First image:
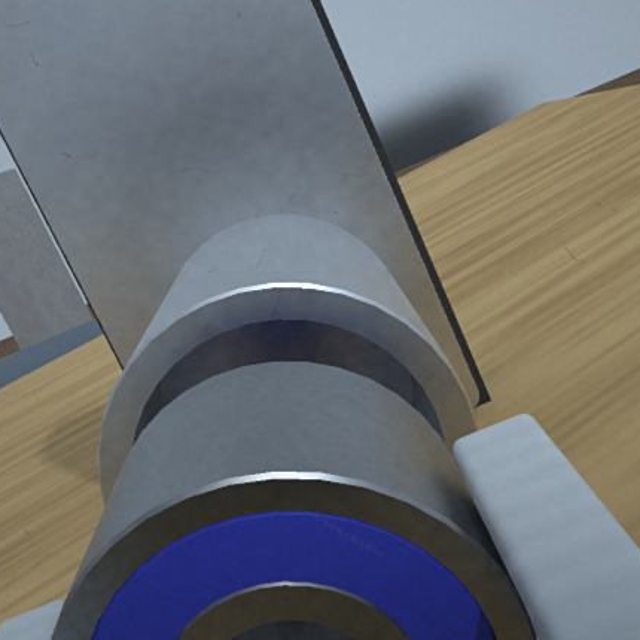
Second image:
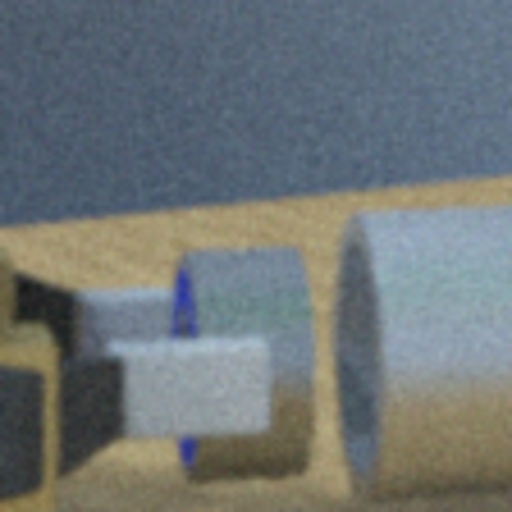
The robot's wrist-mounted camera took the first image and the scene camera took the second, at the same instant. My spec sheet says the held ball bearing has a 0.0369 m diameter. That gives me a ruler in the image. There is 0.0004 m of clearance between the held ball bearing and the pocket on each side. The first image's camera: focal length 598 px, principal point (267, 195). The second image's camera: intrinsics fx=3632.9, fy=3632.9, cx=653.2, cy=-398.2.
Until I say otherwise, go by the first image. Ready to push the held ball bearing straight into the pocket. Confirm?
Yes. It's lined up and straight, so push it straight in.
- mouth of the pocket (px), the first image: (288, 470)
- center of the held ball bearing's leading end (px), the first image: (289, 529)
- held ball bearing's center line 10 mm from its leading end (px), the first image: (291, 609)
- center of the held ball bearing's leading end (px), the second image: (297, 361)
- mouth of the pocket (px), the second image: (356, 357)
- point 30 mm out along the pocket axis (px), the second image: (172, 367)
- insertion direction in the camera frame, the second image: [0.97, 0.00, 0.26]
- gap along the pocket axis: 10 mm
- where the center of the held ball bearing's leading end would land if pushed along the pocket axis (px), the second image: (356, 358)
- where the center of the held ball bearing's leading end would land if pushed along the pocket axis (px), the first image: (287, 472)
